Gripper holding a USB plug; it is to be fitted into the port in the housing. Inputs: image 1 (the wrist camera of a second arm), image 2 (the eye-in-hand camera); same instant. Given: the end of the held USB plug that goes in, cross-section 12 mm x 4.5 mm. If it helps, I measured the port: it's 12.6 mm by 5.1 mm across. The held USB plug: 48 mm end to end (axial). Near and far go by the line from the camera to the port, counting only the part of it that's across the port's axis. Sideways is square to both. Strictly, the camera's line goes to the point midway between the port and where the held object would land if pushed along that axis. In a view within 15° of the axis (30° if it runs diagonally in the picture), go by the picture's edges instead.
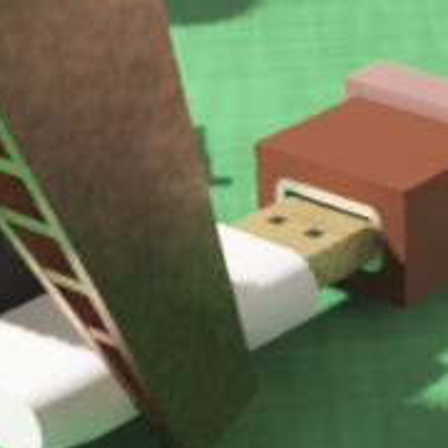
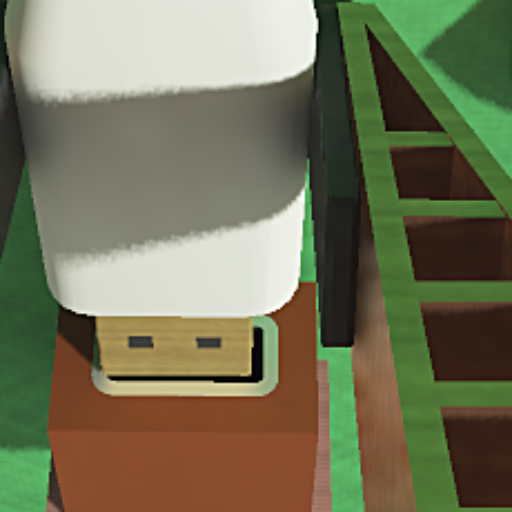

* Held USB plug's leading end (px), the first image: [332, 227]
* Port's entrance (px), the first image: [328, 224]
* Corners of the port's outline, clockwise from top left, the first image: [284, 188], [372, 218], [373, 262], [286, 230]
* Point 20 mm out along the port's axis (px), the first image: [196, 293]
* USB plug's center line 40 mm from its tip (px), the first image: [46, 375]
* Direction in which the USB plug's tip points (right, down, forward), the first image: [0.64, -0.32, 0.69]
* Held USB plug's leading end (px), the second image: [177, 351]
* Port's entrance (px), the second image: [186, 353]
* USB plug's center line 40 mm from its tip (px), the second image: [161, 37]
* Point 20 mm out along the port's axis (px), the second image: [178, 218]
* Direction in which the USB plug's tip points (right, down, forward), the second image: [-0.02, 0.61, 0.79]
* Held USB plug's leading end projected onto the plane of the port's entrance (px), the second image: [177, 352]
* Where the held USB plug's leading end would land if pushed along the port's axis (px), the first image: [333, 226]
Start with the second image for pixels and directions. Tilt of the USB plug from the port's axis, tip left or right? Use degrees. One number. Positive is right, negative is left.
-0.4
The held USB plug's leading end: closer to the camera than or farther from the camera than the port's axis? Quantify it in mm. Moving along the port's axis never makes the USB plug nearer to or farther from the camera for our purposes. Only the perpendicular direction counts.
Farther, 0.1 mm
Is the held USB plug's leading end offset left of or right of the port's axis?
Left
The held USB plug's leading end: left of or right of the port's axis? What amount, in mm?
Left, 0.7 mm
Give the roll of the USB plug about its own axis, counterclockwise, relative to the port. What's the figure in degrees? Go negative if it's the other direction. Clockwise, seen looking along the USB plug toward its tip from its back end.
+0.6
